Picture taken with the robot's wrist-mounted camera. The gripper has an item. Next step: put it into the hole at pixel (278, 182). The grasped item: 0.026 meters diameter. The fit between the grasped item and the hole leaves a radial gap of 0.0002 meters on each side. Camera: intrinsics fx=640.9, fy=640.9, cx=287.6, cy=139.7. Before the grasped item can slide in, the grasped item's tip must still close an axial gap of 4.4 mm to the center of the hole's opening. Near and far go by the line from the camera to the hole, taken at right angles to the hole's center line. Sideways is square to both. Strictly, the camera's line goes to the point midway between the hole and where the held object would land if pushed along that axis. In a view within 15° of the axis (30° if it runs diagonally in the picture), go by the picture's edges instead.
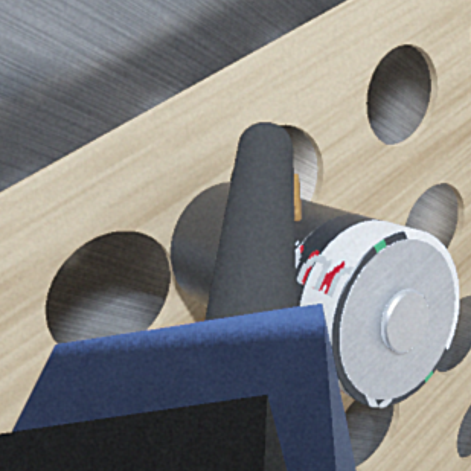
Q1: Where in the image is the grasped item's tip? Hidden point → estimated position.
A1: (226, 243)

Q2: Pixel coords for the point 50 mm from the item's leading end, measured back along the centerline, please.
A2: (402, 319)

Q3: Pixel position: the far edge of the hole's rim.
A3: (316, 203)

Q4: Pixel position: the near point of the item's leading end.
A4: (176, 221)

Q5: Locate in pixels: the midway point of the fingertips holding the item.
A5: (288, 250)

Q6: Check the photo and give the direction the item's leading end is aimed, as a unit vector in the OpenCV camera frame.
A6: [-0.58, -0.09, 0.81]

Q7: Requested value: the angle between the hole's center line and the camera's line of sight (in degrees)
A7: 40°

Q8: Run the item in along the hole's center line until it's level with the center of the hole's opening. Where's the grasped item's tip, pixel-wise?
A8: (215, 236)

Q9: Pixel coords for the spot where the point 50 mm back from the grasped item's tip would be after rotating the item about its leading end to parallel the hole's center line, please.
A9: (406, 351)

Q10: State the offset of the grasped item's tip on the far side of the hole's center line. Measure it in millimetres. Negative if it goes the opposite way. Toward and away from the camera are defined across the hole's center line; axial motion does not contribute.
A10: -9

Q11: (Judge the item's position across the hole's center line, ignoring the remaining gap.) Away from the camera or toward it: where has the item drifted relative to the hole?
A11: Toward it

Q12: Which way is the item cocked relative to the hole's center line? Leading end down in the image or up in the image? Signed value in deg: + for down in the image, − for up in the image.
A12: 5

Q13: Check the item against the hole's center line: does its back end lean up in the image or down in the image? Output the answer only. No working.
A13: Up

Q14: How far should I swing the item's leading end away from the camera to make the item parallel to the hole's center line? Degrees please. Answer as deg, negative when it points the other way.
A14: -4

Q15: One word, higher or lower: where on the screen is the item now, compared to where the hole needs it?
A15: lower

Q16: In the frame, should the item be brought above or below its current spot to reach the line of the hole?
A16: Above
